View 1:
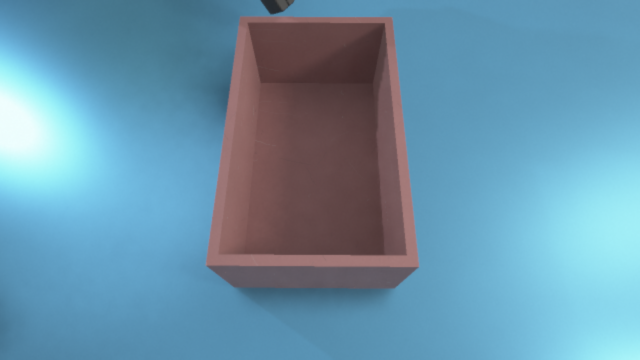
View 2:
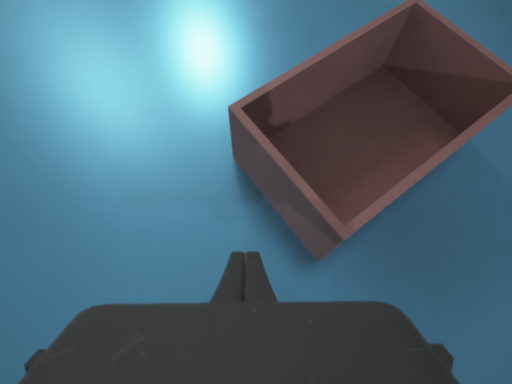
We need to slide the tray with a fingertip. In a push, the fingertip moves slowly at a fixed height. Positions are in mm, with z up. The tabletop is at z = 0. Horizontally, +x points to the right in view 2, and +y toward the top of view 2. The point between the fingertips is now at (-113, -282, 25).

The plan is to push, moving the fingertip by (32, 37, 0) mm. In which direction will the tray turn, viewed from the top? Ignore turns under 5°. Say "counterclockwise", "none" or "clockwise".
none

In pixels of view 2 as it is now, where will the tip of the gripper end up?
(313, 186)

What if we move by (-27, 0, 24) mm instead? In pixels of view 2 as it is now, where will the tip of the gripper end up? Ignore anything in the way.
(170, 254)

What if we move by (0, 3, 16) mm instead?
(244, 251)

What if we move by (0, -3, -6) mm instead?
(245, 274)

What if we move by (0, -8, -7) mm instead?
(245, 286)

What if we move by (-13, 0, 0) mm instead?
(214, 265)

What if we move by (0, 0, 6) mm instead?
(245, 262)

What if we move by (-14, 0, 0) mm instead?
(212, 265)
